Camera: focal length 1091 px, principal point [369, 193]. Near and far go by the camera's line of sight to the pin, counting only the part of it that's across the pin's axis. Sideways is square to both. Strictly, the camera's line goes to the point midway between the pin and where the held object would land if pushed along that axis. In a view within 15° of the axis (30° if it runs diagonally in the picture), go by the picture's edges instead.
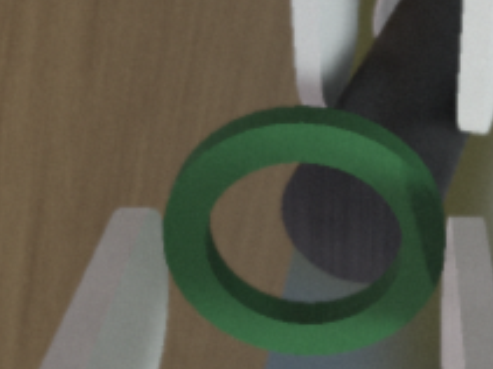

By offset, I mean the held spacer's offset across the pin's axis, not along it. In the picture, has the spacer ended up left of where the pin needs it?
Yes

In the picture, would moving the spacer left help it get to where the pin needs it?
No

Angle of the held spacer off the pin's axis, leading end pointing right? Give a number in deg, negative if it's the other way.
-12.4

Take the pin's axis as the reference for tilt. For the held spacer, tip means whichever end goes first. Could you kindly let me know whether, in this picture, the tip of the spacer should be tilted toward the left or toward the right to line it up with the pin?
The tip should be tilted toward the right.

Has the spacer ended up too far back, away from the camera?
No

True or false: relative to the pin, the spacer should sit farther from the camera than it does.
True
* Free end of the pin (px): [354, 221]
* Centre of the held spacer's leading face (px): [306, 226]
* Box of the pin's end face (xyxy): [281, 154, 429, 283]
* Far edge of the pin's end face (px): [326, 273]
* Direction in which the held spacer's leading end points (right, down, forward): [0.02, -0.54, 0.84]
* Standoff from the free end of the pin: 12 mm
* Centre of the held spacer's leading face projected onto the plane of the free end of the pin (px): [336, 172]
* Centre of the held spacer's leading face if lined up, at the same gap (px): [326, 277]
